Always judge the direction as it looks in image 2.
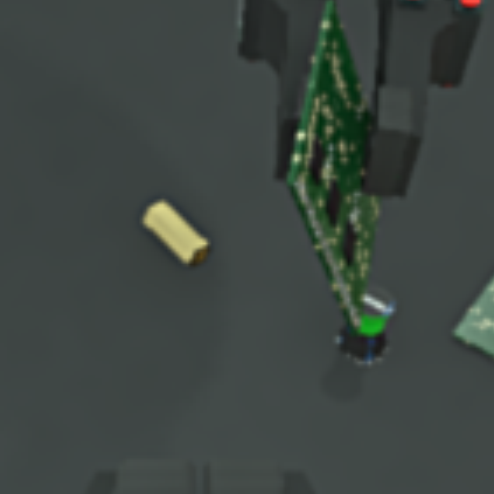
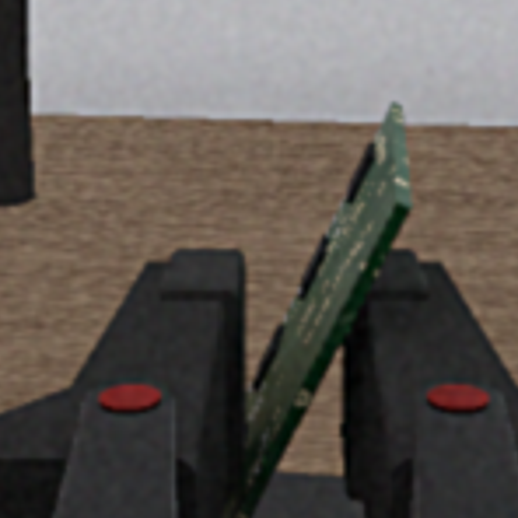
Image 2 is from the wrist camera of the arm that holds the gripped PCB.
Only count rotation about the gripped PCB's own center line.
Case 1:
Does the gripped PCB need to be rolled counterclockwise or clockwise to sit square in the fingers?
counterclockwise

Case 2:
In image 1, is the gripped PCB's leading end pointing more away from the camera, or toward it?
toward

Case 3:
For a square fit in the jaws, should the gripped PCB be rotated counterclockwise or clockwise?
counterclockwise
